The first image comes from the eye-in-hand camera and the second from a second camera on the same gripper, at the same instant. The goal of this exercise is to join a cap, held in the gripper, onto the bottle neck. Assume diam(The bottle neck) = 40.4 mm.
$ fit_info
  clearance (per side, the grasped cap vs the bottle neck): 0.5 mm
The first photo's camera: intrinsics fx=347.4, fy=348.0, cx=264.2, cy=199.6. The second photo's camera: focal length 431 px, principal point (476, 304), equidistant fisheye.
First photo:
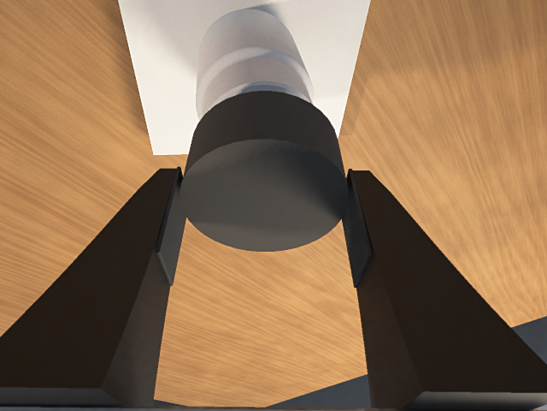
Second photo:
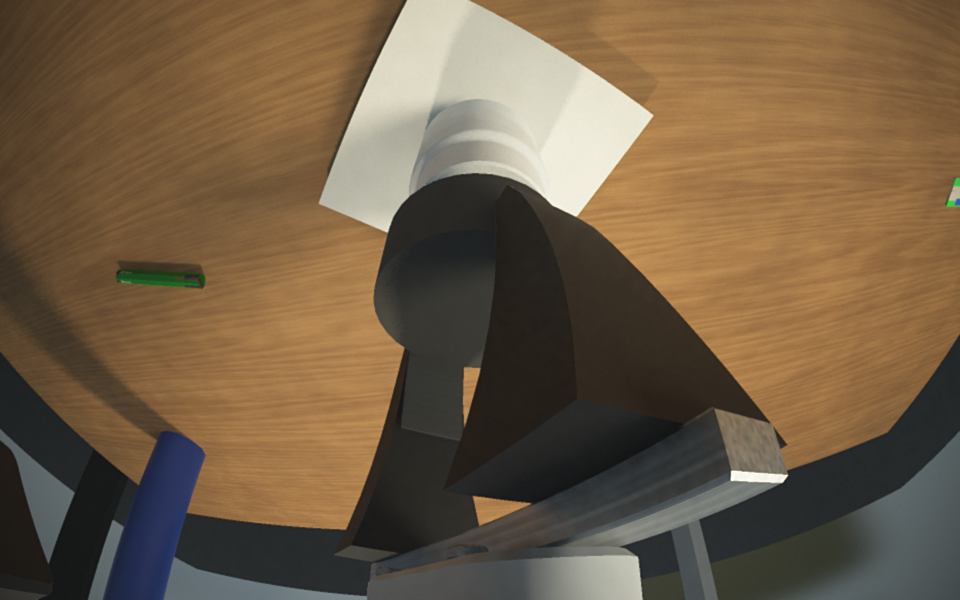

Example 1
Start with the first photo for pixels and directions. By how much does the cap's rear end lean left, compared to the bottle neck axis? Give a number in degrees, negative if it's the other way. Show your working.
Leading end at (264, 155)
20 mm back along its center line: (264, 203)
If it were straight, that would be at (272, 201)
The difference has a component of 8.8 px left
At about 3.6 px/mm, that's 8.8 / 3.6 = 2.4 mm
Its rear end leans asin(2.4 / 20) = 7° that way, so its leading end points right
Answer: 7

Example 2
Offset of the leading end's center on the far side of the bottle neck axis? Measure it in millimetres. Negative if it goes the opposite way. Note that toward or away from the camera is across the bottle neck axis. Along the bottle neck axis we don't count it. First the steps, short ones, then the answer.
The first photo: leading end at (264, 155), bottle neck at (261, 137)
The second photo: leading end at (476, 249), bottle neck at (480, 228)
Let g be the gap along the axis, d the offset away from the first photo's camera, and s the offset to the right in the first photo
s ≈ 0.1 mm
In the first photo it looks 5.7 mm out along the axis: 0.59 g + 0.81 d = 5.7
In the second photo it looks -1.1 mm across the axis (right is positive): 0.94 d + 0.34 s = -1.1
Solving: g = 11.3 mm, d = -1.2 mm
Answer: -1.2

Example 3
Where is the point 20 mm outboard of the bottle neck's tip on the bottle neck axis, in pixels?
(268, 176)

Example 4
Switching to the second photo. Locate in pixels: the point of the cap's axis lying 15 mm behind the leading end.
(476, 292)

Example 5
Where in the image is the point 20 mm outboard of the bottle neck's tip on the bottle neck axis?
(481, 271)

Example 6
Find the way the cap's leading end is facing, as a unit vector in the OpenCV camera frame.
[0.01, -0.74, 0.67]

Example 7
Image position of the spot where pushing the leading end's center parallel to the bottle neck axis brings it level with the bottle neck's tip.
(476, 227)

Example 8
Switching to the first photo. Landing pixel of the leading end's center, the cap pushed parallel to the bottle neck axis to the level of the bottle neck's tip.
(261, 134)

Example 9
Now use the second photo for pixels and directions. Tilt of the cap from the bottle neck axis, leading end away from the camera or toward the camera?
toward

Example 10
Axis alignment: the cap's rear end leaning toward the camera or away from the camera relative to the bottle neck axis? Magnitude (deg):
away, 7 degrees

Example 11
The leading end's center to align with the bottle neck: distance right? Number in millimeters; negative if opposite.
1.1

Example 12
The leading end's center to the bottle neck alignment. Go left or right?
right
